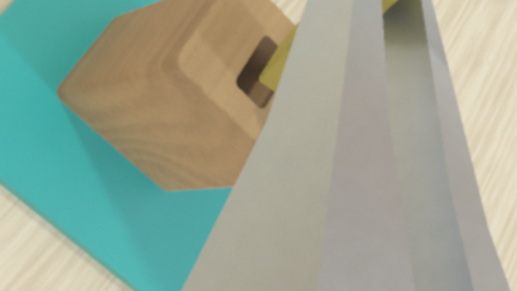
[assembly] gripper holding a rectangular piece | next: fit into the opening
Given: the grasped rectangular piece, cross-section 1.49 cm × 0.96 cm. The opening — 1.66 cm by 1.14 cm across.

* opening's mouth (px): [264, 71]
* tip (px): [287, 67]
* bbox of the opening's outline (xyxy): [233, 32, 292, 111]
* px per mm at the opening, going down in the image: 3.9
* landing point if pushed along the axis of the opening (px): [265, 72]
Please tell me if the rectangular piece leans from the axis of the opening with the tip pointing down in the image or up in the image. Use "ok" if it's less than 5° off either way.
down
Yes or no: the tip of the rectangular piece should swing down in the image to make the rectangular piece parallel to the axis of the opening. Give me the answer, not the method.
no
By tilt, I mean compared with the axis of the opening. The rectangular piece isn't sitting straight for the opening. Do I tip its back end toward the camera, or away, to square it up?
Away
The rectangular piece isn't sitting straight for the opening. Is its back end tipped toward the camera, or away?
Toward
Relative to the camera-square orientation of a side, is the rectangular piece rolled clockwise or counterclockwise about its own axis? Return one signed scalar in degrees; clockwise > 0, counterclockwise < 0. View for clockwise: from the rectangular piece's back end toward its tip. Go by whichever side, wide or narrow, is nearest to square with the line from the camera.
-11.8
